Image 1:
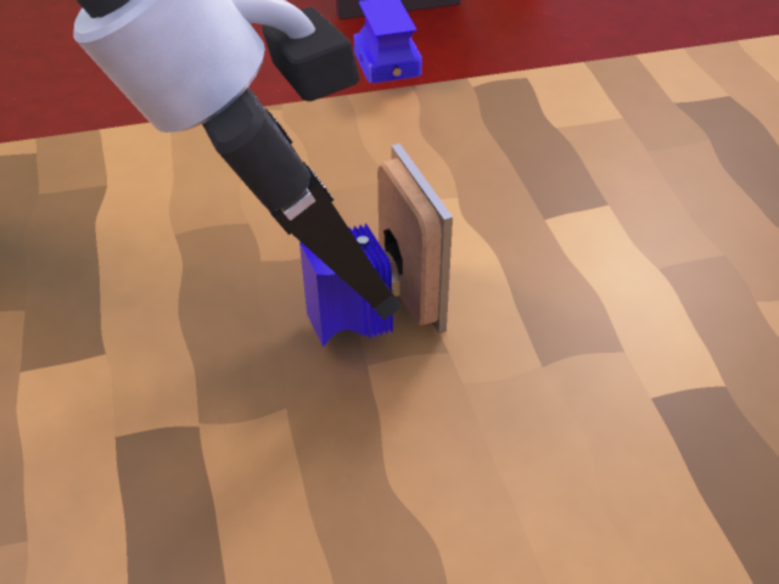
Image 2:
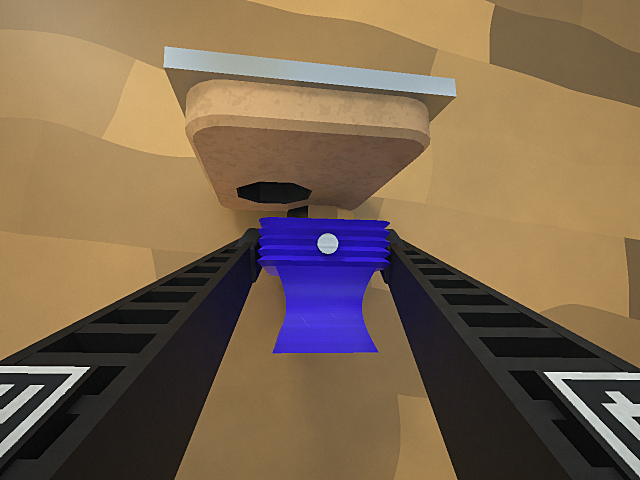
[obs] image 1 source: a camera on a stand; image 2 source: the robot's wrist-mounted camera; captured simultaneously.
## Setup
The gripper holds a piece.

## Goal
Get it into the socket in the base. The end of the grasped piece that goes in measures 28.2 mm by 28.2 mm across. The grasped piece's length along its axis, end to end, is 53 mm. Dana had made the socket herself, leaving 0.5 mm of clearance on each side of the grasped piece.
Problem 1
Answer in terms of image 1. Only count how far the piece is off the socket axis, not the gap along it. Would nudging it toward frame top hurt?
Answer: No
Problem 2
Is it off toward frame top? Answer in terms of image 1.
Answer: No
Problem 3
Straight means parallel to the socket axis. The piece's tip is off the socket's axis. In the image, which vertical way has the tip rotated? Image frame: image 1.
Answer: Down
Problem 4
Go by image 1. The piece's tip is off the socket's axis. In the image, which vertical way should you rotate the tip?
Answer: Up
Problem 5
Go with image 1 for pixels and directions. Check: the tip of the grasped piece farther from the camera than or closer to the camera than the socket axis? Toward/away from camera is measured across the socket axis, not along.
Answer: Closer
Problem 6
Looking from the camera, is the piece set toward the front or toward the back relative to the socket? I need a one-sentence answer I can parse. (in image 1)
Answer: It is set toward the front.
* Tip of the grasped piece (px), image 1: (392, 274)
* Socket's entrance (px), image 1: (393, 252)
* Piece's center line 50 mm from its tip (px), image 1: (316, 294)
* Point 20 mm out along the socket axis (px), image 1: (364, 260)
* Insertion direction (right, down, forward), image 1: [0.92, -0.28, 0.28]
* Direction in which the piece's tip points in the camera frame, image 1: [0.93, -0.25, 0.27]
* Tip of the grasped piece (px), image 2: (319, 214)
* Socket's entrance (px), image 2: (274, 194)
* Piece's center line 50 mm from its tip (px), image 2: (318, 332)
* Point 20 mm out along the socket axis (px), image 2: (274, 239)
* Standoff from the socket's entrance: 9 mm
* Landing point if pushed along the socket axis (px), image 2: (319, 194)
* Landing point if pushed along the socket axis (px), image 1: (405, 270)
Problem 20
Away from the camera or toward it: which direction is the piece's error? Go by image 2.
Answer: Away from the camera.
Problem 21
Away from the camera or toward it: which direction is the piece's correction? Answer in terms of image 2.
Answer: Toward the camera.
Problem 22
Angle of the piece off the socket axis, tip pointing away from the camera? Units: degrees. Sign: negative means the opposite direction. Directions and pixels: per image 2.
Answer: +1
